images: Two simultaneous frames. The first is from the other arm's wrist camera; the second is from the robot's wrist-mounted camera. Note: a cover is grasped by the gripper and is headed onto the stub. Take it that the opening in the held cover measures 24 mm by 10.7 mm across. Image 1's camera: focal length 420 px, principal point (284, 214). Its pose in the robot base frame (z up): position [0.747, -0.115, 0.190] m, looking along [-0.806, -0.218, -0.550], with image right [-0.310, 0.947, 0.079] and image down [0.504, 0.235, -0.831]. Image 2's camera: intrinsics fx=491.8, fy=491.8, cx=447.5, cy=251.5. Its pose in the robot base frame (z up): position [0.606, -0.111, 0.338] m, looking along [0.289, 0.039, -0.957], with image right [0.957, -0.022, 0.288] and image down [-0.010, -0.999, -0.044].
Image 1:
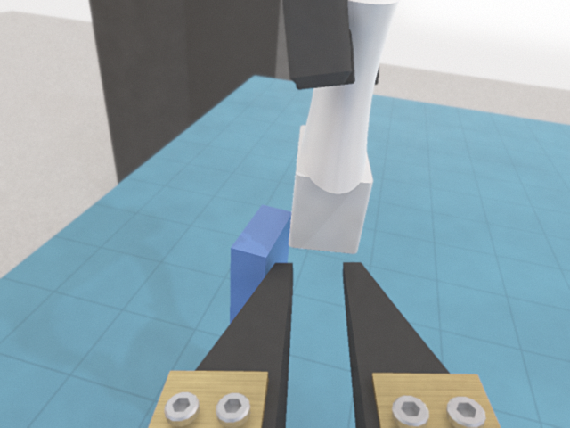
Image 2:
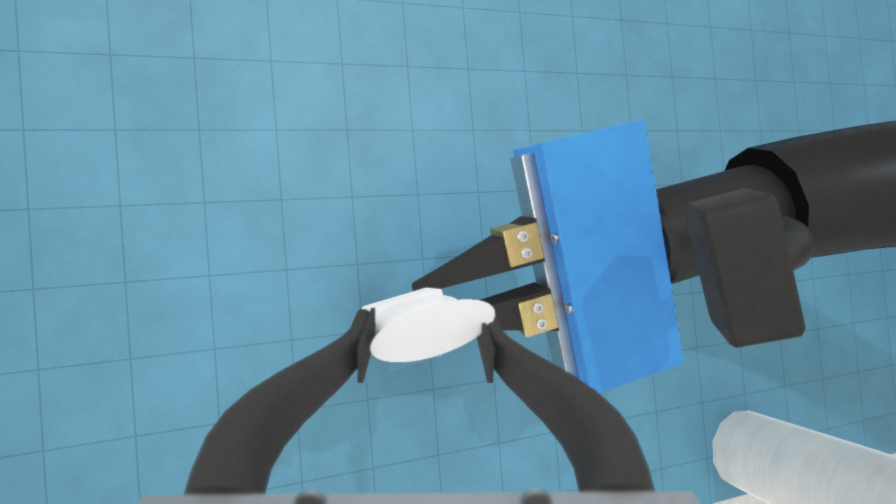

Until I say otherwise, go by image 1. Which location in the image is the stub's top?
(263, 228)

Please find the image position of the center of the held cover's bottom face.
(322, 217)

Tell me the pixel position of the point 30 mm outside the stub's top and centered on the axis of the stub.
(270, 127)

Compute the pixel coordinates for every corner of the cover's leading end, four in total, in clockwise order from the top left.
(294, 187), (349, 193), (357, 255), (288, 247)

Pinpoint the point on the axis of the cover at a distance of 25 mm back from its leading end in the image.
(335, 135)

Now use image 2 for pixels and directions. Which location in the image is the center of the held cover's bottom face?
(400, 316)

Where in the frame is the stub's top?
(417, 347)

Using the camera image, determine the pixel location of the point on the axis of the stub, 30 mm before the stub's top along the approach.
(434, 358)

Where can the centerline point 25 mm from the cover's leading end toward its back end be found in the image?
(413, 321)

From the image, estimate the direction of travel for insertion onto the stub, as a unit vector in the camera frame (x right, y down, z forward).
[-0.29, 0.04, 0.96]

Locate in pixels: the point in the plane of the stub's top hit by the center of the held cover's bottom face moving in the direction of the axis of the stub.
(399, 315)

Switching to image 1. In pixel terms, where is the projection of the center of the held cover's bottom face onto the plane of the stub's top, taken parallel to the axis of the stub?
(321, 226)

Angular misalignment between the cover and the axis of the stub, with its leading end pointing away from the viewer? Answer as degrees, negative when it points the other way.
0

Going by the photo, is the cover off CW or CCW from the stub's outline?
It's off 14° CCW.

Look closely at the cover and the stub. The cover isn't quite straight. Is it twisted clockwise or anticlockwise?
anticlockwise

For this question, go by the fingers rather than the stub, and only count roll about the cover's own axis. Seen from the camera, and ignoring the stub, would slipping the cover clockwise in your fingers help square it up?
Yes

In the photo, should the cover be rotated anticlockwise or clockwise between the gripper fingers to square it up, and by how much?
It should be rotated 16° clockwise between the fingers.

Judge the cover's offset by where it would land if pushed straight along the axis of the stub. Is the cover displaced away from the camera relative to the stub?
Yes

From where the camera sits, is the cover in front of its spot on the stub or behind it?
behind

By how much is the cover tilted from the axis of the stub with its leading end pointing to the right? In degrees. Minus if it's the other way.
0

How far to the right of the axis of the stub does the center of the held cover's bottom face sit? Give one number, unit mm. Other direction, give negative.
16.0

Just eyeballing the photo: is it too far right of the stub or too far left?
It's too far right.

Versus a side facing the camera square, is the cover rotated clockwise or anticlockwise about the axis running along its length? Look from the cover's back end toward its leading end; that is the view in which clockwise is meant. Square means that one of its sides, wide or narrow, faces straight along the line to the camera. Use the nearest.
anticlockwise

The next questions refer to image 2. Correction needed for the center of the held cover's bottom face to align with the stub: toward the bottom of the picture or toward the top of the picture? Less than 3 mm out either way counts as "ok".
down

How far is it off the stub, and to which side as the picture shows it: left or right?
8.2 mm to the left
